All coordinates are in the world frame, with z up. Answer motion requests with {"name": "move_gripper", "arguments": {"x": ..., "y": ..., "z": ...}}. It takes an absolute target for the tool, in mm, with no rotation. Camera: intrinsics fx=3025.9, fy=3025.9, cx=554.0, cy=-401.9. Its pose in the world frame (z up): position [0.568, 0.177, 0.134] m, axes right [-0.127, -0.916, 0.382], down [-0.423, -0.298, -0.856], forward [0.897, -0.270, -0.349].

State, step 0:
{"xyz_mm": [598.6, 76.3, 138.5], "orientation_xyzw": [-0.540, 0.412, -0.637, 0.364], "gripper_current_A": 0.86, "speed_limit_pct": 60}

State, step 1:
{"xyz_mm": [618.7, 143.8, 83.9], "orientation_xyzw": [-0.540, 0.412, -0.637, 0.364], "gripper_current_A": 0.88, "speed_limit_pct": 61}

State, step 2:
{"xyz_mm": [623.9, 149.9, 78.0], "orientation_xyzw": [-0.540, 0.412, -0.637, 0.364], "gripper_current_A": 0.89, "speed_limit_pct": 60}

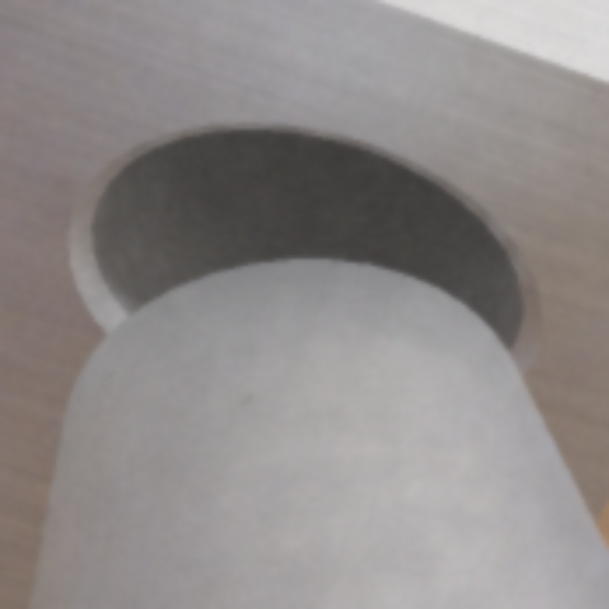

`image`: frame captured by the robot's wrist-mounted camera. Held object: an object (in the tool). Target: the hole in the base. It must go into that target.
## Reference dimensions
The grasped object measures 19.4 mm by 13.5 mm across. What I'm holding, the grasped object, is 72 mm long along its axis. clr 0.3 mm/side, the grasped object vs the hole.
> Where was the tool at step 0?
[598.6, 76.3, 138.5]
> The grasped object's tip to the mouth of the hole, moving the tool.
{"name": "move_gripper", "arguments": {"x": 631.9, "y": 149.3, "z": 79.1}}
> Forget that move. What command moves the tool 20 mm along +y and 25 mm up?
{"name": "move_gripper", "arguments": {"x": 623.9, "y": 169.9, "z": 103.0}}
